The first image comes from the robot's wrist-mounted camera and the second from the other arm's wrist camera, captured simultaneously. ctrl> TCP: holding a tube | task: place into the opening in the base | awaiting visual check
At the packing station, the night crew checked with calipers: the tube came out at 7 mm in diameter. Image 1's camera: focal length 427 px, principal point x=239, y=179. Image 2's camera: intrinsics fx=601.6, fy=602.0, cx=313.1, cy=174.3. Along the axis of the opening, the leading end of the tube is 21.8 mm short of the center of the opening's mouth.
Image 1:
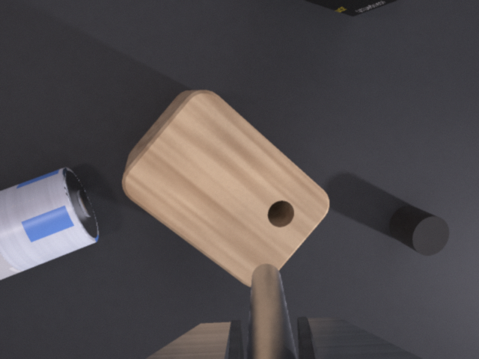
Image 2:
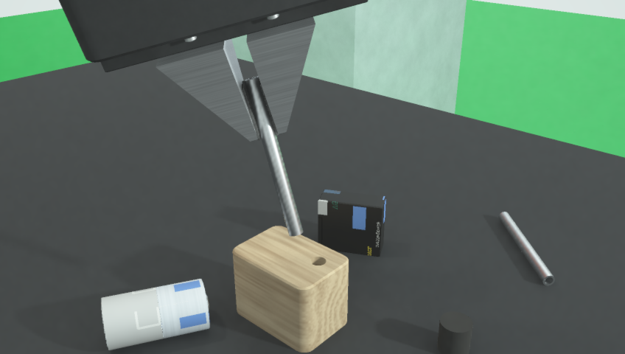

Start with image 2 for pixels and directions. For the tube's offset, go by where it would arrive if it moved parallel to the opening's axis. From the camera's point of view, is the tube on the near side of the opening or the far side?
The near side.
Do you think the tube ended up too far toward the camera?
Yes
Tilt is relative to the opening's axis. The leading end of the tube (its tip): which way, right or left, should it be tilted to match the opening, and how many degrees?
Left, 14°
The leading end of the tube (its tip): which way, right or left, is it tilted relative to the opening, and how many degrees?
Right, 14°
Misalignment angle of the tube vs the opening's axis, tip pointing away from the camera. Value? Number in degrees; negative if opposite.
-11
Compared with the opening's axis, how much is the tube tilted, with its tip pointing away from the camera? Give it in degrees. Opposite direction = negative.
-11
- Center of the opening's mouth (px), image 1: x=281, y=214
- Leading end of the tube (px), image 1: x=266, y=278
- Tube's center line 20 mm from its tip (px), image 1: x=267, y=303
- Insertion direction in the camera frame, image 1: [-0.21, -0.20, 0.96]
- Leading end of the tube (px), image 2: x=296, y=233
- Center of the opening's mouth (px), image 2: x=318, y=261
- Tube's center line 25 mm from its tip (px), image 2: x=282, y=183
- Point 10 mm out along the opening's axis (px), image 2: x=318, y=244
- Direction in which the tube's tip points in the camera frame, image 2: [0.25, 0.94, 0.25]
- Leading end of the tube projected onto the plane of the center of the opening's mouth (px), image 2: x=296, y=271
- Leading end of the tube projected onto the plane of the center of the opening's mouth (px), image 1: x=246, y=246
